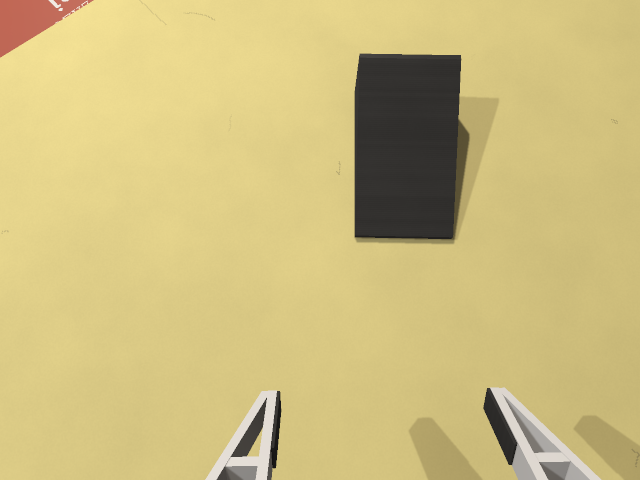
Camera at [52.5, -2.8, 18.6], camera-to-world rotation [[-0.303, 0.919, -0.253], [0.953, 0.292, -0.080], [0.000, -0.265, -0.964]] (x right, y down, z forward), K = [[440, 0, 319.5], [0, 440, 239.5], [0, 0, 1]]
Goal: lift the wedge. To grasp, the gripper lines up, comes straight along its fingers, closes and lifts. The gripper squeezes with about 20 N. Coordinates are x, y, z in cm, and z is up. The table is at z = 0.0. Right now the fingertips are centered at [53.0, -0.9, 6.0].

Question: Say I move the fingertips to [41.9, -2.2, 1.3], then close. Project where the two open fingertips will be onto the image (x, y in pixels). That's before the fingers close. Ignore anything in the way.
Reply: [343, 127] and [469, 125]

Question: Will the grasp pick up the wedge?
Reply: Yes.

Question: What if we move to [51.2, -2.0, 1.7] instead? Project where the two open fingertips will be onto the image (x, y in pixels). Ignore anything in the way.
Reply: [277, 334] and [423, 332]

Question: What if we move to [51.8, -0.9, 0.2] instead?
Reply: [302, 358] and [439, 356]

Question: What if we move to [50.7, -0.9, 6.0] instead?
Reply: [307, 317] and [501, 315]

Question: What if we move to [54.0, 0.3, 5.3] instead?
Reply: [311, 448] and [509, 445]

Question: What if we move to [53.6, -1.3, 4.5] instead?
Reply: [268, 413] and [451, 411]

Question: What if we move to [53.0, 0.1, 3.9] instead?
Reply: [319, 405] and [494, 403]
